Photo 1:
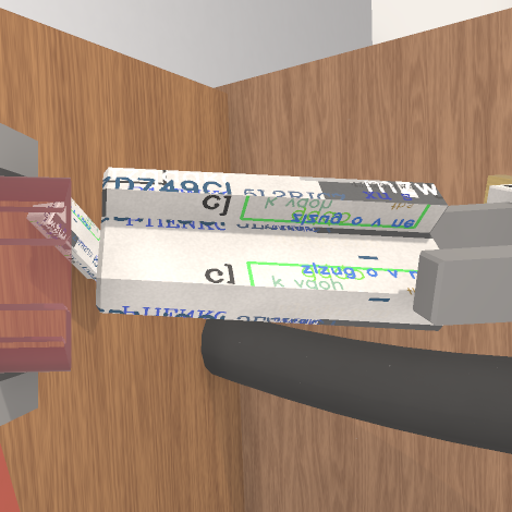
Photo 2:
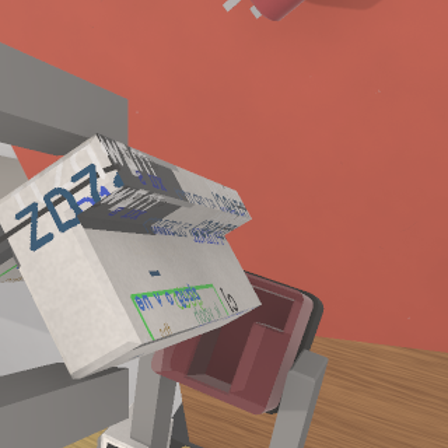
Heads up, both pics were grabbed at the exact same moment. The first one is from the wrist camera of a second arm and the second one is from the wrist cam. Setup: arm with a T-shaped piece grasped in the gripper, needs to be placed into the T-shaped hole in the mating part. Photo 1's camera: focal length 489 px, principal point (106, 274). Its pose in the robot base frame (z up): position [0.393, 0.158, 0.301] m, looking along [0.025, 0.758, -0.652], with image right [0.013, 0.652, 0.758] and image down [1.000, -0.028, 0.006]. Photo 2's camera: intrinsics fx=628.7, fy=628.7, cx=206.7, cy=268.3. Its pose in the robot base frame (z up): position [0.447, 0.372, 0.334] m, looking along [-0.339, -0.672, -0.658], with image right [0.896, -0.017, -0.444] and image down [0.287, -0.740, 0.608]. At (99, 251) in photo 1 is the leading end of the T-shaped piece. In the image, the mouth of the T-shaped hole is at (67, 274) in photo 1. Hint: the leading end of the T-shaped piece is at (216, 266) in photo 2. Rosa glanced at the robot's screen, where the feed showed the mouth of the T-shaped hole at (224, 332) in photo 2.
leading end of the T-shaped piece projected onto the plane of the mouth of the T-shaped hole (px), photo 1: (64, 250)
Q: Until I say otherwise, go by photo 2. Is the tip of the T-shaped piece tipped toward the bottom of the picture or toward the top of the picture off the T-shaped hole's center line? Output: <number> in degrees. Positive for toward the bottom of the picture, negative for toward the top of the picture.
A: -8
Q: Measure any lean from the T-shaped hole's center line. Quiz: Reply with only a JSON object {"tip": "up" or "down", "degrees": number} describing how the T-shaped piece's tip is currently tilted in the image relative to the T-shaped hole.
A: {"tip": "up", "degrees": 8}
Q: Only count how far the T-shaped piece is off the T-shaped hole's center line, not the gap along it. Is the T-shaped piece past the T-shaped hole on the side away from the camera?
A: Yes
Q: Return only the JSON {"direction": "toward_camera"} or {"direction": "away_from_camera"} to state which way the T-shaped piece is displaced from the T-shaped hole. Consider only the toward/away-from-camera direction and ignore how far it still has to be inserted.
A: {"direction": "away_from_camera"}
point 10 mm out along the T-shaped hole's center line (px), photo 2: (215, 331)
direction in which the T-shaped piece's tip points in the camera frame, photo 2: [0.29, -0.01, 0.96]
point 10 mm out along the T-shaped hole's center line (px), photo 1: (111, 274)
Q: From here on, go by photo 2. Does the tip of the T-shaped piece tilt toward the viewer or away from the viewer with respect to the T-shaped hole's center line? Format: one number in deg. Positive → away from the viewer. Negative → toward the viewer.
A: 3
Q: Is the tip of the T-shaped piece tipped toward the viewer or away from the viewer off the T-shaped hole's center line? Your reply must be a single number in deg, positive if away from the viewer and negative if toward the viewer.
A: 3
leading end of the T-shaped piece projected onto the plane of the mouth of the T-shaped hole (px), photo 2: (225, 270)
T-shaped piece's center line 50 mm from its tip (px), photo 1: (293, 261)
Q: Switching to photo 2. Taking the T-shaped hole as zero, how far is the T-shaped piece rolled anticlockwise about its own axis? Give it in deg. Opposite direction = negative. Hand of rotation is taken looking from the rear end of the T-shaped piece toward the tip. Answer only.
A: 47
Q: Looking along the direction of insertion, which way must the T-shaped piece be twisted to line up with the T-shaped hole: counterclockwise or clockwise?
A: clockwise
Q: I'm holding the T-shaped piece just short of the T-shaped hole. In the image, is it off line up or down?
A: up
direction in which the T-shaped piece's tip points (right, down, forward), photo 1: [-1.00, -0.05, 0.02]
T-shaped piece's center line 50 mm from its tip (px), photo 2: (148, 269)
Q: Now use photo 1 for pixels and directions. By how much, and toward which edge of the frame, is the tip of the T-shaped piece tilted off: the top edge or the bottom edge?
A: 3° toward the top edge
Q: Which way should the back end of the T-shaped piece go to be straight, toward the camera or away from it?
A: Away from the camera, by 8°.
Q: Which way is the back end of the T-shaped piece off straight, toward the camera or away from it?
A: Toward the camera, by 8°.
